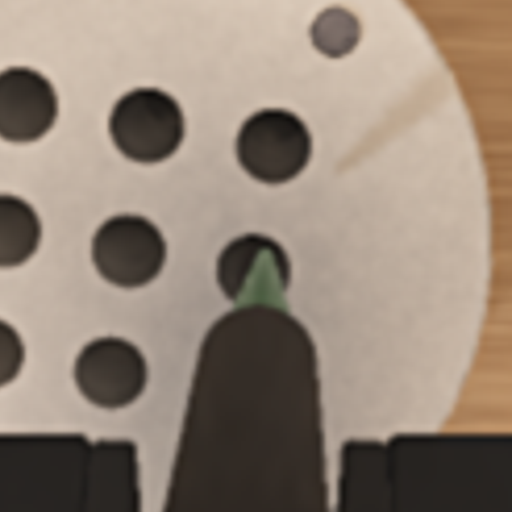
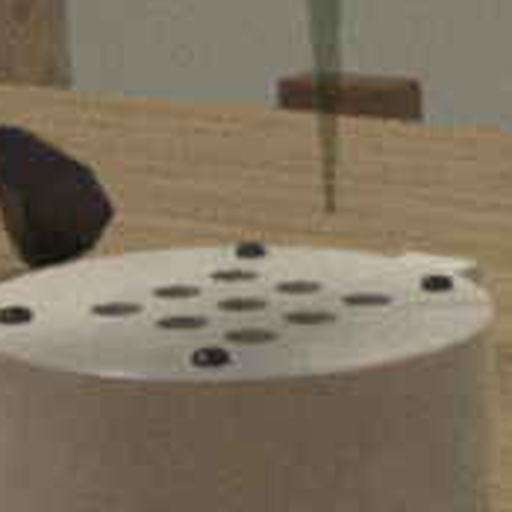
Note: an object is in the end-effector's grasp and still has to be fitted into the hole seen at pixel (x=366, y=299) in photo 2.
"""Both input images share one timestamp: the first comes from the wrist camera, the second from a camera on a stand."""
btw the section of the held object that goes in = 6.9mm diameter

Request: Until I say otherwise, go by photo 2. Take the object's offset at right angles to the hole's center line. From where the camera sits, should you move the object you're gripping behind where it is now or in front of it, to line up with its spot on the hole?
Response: Behind
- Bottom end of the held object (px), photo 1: [265, 255]
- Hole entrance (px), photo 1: [273, 146]
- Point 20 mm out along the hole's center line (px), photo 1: [272, 166]
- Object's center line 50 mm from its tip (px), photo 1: [257, 364]
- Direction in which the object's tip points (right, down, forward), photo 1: [0.03, -0.20, 0.98]
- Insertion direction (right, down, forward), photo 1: [0.03, -0.20, 0.98]
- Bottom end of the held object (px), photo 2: [330, 212]
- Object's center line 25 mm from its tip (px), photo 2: [325, 49]
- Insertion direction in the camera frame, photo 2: [-0.01, 0.93, 0.37]
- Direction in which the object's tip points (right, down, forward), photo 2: [-0.01, 0.93, 0.37]
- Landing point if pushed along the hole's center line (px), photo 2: [332, 312]
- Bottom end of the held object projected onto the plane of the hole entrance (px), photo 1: [267, 232]

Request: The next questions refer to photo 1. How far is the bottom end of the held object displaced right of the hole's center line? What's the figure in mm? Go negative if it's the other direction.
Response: -0.7
